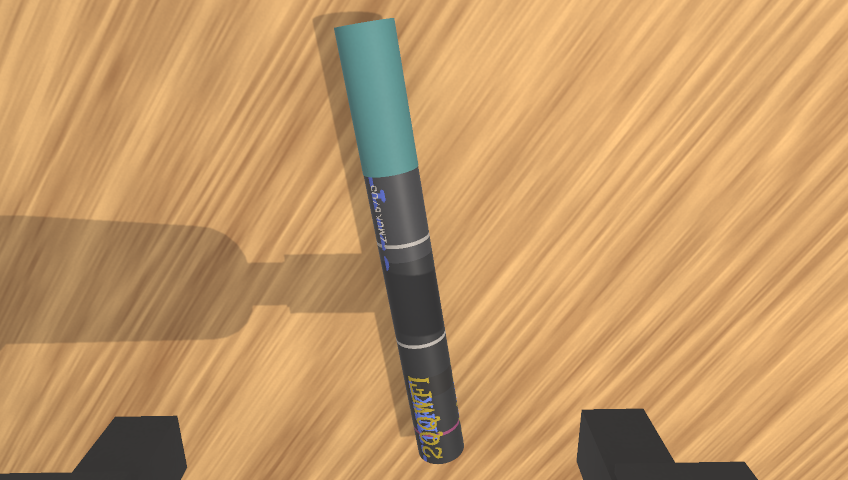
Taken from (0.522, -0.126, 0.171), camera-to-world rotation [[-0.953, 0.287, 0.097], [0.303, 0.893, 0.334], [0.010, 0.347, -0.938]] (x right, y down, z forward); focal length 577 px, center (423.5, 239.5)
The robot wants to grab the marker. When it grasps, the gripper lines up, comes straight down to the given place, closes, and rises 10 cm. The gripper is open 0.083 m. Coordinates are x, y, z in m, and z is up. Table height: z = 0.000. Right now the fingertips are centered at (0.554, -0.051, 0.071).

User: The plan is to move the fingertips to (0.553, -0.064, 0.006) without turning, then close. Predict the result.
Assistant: It's held firmly, and lifts cleanly.
